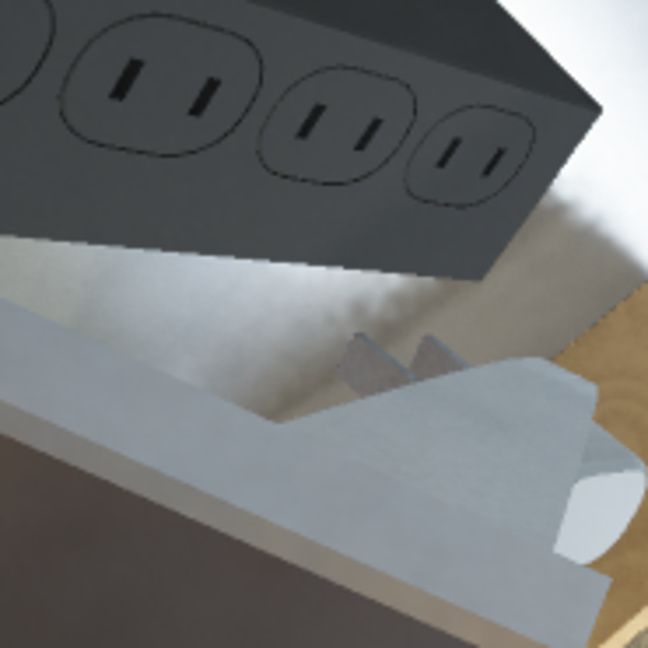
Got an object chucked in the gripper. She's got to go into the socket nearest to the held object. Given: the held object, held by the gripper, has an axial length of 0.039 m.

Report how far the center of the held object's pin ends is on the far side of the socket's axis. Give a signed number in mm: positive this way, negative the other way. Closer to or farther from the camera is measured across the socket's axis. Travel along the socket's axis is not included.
0
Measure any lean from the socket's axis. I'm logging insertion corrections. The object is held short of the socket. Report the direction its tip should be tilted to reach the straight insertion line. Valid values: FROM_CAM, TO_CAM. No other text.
TO_CAM
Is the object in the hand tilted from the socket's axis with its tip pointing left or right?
left
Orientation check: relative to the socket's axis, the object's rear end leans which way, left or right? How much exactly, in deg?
right, 9 degrees
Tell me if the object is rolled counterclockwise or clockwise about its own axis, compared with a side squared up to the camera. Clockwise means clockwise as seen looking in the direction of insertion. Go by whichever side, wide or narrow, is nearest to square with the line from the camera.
counterclockwise
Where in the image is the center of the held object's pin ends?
[383, 352]
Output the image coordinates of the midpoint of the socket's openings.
[166, 88]
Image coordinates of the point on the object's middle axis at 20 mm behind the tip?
[484, 436]
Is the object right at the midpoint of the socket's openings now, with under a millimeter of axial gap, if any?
no
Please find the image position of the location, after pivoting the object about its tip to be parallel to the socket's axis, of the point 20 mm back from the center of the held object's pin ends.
[470, 459]
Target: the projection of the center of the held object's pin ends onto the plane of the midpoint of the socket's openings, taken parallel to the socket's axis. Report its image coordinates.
[167, 88]
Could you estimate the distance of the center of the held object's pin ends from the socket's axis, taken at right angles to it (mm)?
0 mm
